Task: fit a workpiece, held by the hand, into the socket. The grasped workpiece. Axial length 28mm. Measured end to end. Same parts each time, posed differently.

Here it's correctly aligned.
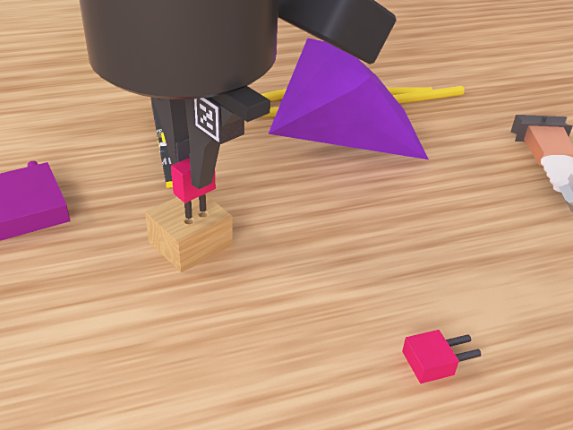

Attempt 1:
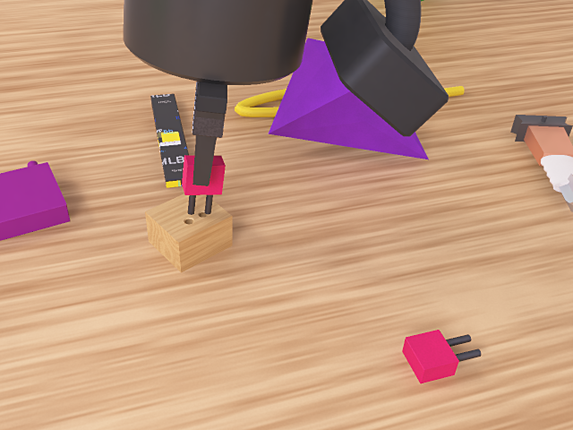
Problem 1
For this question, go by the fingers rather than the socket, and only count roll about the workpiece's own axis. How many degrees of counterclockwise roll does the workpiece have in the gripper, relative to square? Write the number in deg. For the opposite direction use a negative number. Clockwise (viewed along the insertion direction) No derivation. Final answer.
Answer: 11
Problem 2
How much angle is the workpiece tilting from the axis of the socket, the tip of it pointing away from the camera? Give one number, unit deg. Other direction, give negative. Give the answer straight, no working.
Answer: -5
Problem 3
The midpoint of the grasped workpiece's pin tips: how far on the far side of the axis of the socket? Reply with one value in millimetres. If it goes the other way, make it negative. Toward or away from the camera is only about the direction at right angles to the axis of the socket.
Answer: 2
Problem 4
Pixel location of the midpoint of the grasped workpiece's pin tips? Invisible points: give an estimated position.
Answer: (199, 212)
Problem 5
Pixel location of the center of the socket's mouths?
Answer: (196, 217)

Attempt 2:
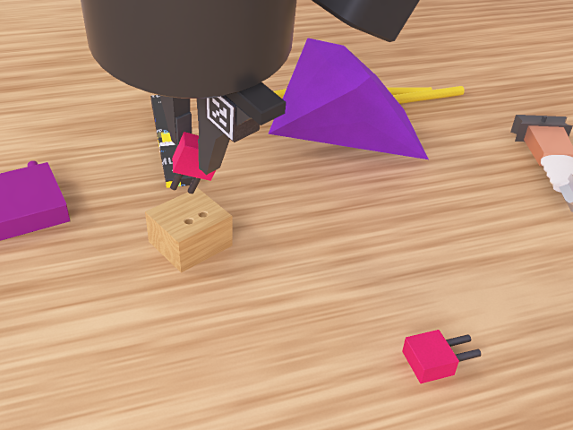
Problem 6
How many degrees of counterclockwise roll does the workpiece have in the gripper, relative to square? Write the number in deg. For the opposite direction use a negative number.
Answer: -32
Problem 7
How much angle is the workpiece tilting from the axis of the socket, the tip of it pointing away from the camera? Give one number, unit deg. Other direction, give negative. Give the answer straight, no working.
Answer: 8
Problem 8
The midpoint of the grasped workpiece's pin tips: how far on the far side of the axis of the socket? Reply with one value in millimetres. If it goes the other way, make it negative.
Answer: -4
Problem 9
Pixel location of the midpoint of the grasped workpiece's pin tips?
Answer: (182, 189)
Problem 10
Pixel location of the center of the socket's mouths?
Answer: (196, 217)

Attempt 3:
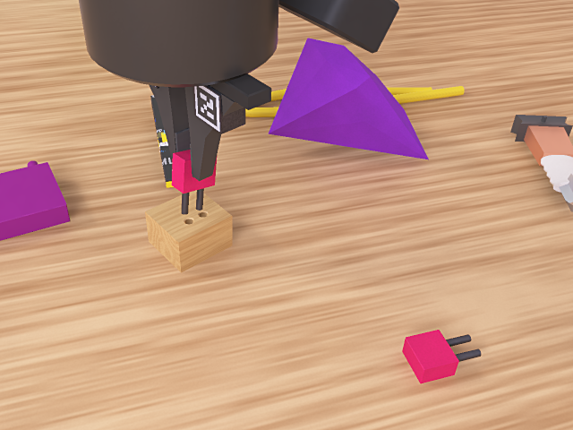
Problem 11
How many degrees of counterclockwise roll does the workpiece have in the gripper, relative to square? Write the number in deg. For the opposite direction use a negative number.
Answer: -1
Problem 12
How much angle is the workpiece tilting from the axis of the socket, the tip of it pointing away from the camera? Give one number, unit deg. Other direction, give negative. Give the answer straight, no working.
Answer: -10
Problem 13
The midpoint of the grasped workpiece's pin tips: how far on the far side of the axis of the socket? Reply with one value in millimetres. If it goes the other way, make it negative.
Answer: -5
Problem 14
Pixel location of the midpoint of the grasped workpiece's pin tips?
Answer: (192, 210)
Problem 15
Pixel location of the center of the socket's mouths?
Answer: (196, 217)

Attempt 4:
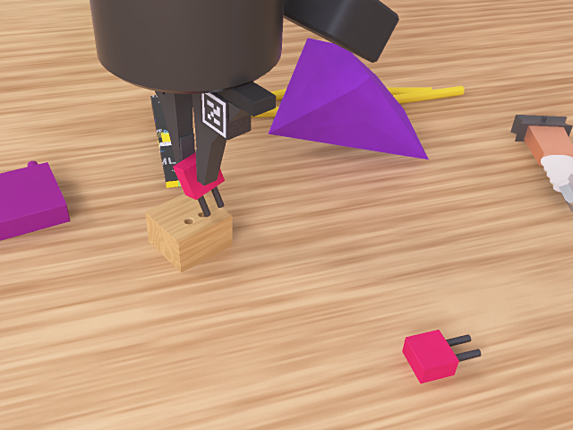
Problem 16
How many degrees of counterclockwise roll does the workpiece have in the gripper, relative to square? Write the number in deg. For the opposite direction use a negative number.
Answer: 1
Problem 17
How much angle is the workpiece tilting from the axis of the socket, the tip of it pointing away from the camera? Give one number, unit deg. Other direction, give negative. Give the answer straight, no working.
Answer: -8
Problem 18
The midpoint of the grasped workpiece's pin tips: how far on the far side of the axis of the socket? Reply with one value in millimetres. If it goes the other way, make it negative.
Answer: 0
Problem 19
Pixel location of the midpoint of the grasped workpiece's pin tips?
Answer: (214, 210)
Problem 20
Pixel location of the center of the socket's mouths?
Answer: (196, 217)

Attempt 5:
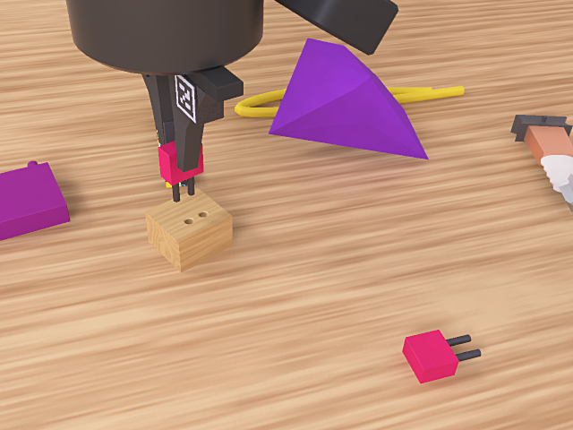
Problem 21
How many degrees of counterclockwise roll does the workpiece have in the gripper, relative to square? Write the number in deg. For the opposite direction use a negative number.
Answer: 7
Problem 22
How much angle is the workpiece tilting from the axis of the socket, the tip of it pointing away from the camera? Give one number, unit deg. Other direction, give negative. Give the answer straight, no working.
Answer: 0
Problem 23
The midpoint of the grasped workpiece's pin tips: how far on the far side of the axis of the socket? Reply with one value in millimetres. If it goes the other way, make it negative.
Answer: 3
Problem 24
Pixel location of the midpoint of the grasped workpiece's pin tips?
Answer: (184, 196)
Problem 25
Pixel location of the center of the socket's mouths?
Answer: (196, 217)

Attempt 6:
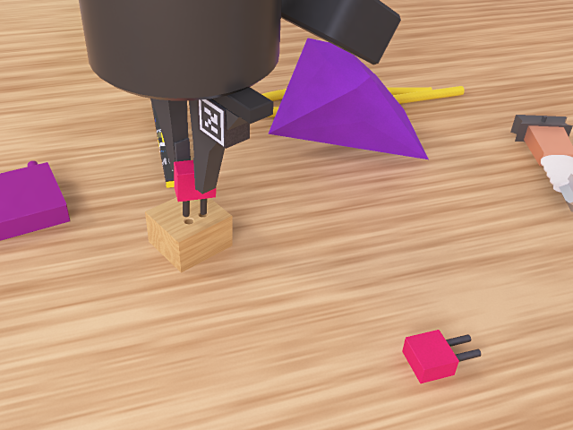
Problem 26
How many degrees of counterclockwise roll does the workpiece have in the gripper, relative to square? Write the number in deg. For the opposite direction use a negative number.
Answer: -24
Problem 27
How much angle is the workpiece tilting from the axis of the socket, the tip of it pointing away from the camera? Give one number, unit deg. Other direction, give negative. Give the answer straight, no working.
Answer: 5
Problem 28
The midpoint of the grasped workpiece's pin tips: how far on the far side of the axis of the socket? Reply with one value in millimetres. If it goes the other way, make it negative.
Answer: -3
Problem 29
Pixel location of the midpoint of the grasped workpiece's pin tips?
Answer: (194, 213)
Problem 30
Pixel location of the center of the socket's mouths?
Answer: (196, 217)
